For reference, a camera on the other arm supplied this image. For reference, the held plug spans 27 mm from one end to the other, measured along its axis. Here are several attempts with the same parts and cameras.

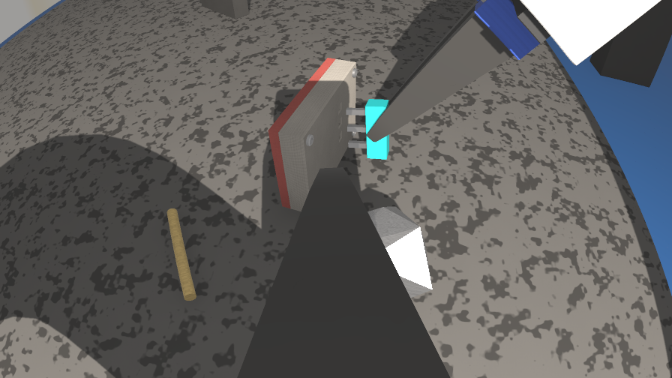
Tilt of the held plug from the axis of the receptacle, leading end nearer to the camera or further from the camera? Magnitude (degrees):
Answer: Nearer, 2°
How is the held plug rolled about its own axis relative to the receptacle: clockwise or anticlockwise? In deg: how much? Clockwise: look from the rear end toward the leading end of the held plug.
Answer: Clockwise, 12°
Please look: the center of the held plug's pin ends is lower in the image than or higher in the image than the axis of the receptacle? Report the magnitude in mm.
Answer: Lower, 2.3 mm
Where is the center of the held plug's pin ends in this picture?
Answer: (347, 127)

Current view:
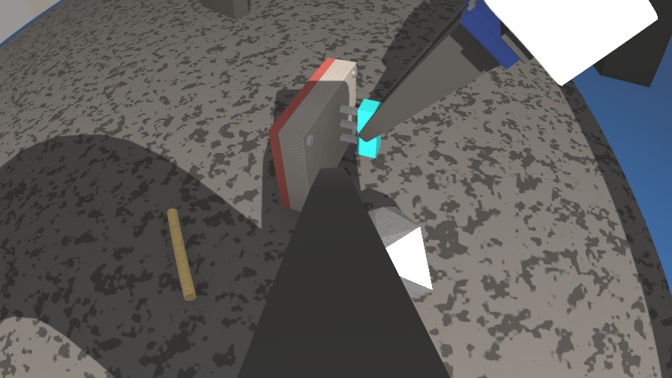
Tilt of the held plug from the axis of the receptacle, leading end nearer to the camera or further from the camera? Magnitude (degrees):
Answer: 0°
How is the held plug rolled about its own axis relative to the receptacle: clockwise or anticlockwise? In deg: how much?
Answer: 0°
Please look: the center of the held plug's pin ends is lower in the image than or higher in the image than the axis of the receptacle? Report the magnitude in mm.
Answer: 0.0 mm
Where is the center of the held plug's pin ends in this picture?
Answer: (340, 122)

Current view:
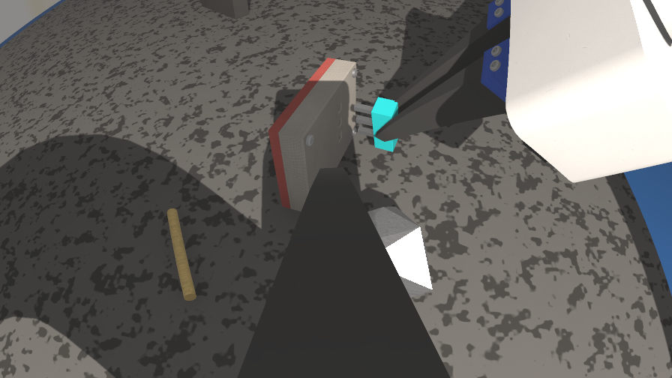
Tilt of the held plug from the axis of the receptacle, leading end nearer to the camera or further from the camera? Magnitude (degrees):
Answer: Further, 3°
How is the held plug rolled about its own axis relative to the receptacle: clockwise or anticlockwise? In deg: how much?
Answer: Anticlockwise, 15°
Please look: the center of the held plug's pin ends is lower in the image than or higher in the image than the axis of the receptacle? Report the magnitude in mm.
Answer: Higher, 5.0 mm
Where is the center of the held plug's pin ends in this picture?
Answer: (356, 118)

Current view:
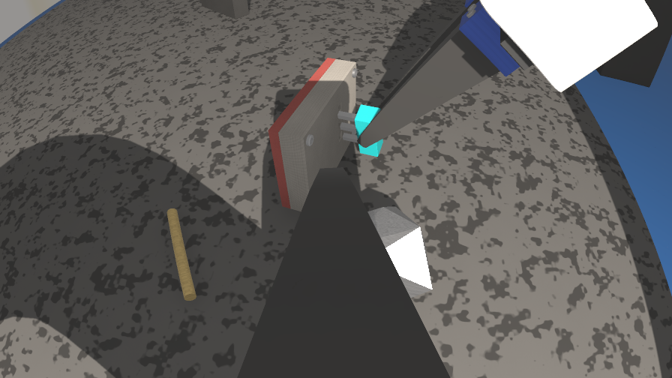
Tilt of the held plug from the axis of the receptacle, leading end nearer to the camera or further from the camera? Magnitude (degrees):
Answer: Further, 2°
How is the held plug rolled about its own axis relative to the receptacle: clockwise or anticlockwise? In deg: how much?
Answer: Anticlockwise, 16°
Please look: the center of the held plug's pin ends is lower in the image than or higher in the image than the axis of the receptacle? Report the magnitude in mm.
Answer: Lower, 1.9 mm
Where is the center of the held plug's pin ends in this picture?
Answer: (341, 125)

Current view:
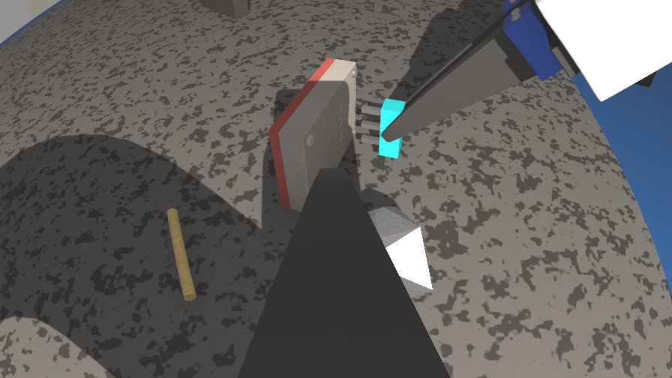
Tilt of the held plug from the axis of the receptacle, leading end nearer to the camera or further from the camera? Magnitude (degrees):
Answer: Nearer, 1°
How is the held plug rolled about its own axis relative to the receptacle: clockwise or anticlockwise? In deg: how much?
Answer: Clockwise, 1°
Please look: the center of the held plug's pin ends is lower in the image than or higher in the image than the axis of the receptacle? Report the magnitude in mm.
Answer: Higher, 2.3 mm
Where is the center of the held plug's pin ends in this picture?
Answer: (361, 123)

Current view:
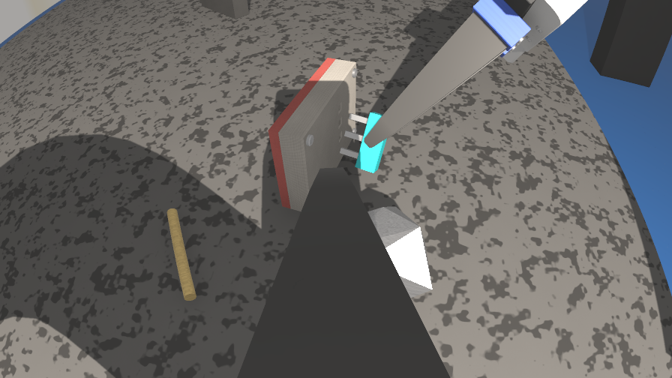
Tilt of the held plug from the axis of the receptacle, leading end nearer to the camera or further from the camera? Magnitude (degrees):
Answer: Nearer, 1°
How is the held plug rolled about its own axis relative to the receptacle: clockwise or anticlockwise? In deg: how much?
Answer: Clockwise, 33°
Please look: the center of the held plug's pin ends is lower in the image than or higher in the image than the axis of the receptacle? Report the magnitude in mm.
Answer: Lower, 6.1 mm
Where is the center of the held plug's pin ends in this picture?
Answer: (345, 133)

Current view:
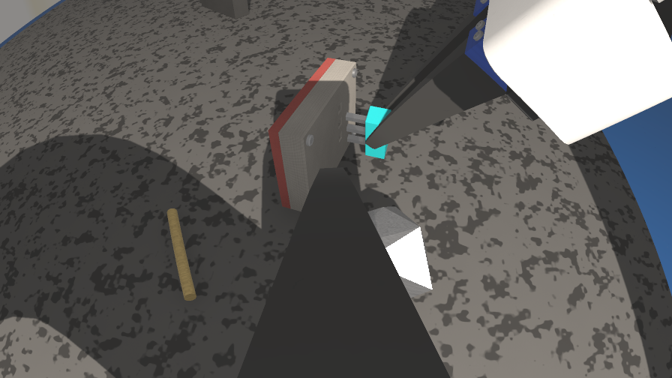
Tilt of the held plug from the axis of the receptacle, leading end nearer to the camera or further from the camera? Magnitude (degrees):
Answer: Nearer, 5°
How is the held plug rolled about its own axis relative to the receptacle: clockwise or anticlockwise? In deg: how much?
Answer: Anticlockwise, 16°
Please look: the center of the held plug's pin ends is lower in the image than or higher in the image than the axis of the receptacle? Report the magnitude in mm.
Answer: Lower, 2.1 mm
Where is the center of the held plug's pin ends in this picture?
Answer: (347, 127)

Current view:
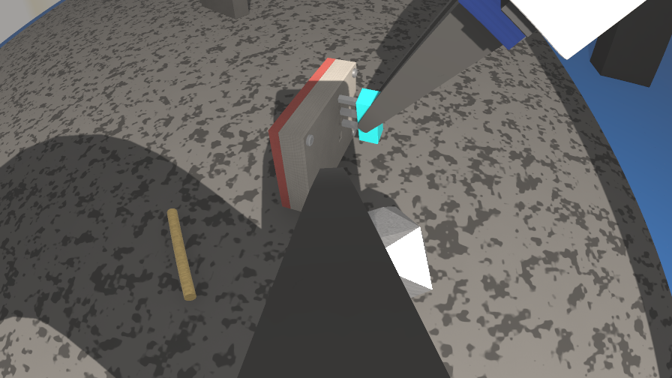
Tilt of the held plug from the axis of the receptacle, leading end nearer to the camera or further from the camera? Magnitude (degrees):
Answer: 0°
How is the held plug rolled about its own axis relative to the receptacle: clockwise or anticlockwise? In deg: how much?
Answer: Anticlockwise, 14°
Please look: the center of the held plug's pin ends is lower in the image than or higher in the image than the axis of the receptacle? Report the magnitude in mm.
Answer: Higher, 7.7 mm
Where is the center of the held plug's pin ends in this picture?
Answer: (340, 111)
